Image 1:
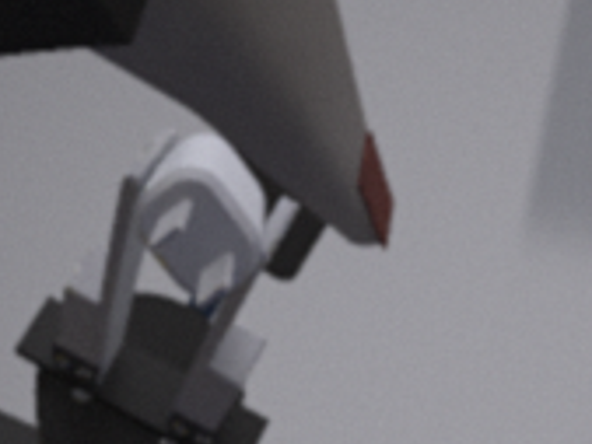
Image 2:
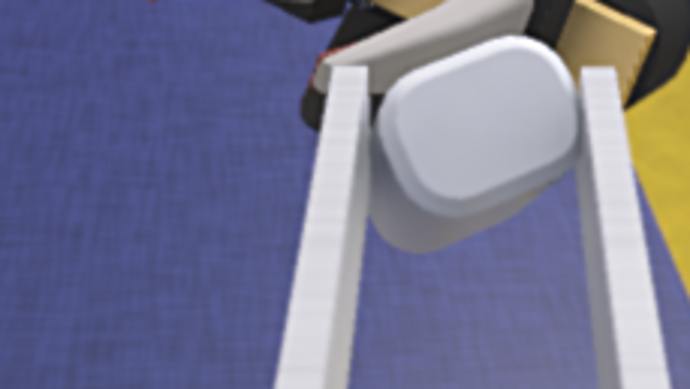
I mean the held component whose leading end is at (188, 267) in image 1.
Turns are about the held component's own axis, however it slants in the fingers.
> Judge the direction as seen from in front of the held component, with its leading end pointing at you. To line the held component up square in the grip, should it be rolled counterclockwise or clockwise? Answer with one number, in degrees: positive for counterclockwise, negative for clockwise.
25

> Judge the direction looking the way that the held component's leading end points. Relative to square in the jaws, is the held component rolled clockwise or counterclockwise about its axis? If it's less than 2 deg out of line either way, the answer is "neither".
counterclockwise

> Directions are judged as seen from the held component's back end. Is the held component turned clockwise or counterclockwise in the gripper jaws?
counterclockwise
